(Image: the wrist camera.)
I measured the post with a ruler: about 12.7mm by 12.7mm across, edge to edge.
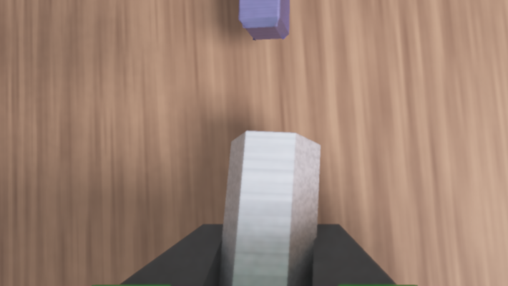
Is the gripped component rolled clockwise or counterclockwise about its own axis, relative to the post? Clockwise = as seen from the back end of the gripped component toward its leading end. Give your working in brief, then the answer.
Across its leading end, its midline runs from [234, 140] to [317, 144]
Matched to the post, that would run from [235, 142] to [317, 142]
So it's rolled about 8° clockwise
So: clockwise
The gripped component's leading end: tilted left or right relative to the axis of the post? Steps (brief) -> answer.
Leading end at [275, 142]
30 mm back along its center line: [268, 250]
If it were straight, that would be at [273, 248]
The difference has a component of 5.2 px left
At about 3.67 px/mm, that's 5.2 / 3.67 = 1.4 mm
Its back end leans asin(1.4 / 30) = 3° that way, so its leading end points right
So: right
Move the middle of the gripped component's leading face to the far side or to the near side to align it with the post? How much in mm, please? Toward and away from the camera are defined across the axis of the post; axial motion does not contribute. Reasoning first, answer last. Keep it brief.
Leading end at [275, 142], post at [264, 33]
Gap along the axis ≈ 33.9 mm
Pushed straight on, it lands at [278, 27]
Its miss has a component of 7.0 px to the near side
Scale that way ≈ 1.42 px/mm
Offset = 7.0 / 1.42 = 4.9 mm
So: far side, 4.9 mm
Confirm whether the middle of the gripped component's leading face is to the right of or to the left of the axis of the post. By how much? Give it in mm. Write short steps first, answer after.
Leading end at [275, 142], post at [264, 33]
Gap along the axis ≈ 33.9 mm
Pushed straight on, it lands at [278, 27]
Its miss has a component of 13.9 px right
Scale that way ≈ 3.38 px/mm
Offset = 13.9 / 3.38 = 4.1 mm
So: right, 4.1 mm
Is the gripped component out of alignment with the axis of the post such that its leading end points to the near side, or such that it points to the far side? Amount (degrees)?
far side, 8°
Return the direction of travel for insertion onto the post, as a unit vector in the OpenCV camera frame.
[0.01, -1.00, 0.07]
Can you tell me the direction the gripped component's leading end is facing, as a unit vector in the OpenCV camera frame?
[0.04, -0.98, 0.21]
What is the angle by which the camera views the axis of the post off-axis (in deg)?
67°
